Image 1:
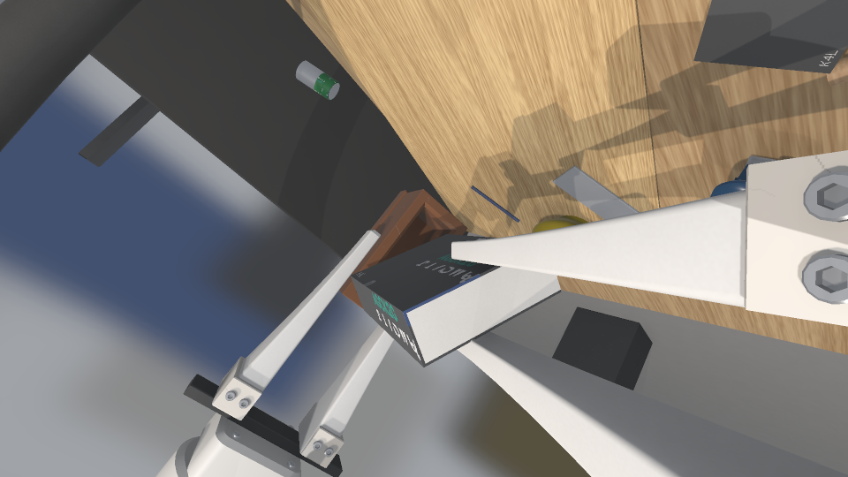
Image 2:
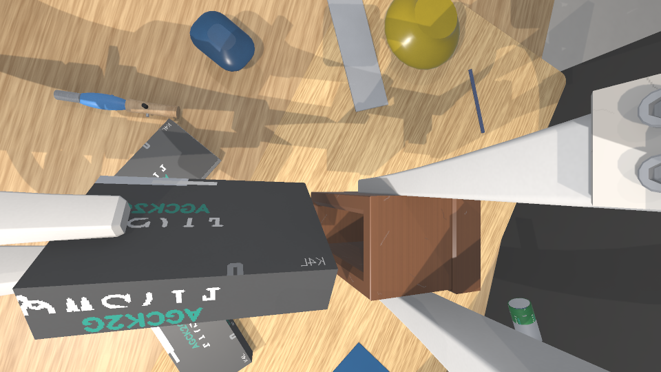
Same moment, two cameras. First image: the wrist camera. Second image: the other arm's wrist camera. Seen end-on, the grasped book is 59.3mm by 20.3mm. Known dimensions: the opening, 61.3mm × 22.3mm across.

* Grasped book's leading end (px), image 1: (406, 270)
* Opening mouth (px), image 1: (408, 259)
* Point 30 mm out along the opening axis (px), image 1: (425, 264)
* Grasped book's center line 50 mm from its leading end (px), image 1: (444, 284)
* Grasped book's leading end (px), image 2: (314, 236)
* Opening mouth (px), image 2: (333, 232)
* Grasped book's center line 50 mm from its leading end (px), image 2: (188, 239)
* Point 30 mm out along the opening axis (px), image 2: (268, 236)
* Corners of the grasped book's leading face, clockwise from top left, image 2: (305, 182), (338, 269), (327, 309), (299, 215)
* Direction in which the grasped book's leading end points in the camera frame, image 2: [0.95, 0.03, 0.32]
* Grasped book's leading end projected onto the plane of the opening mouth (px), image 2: (338, 235)
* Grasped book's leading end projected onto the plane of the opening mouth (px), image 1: (401, 268)
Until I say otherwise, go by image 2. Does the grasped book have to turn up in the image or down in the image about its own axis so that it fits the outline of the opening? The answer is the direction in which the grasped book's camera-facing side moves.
Up
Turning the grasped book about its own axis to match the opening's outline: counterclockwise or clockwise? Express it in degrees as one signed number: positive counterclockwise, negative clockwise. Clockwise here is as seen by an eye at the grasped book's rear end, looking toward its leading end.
30
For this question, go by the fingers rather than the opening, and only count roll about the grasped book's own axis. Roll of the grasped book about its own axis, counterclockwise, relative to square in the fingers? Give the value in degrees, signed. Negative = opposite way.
22
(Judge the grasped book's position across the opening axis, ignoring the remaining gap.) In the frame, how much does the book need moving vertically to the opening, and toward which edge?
1 mm, toward the top edge
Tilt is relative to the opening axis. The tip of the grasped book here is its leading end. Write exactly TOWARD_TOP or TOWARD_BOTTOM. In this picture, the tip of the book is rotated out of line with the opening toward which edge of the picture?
TOWARD_BOTTOM
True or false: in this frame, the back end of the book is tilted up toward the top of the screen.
True
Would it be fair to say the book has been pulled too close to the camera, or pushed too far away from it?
pulled
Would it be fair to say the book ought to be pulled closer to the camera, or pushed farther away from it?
pushed
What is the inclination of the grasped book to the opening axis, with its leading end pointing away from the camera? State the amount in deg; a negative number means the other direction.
-1
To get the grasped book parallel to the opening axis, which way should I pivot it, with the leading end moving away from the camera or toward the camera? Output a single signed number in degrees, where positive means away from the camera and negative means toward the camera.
1
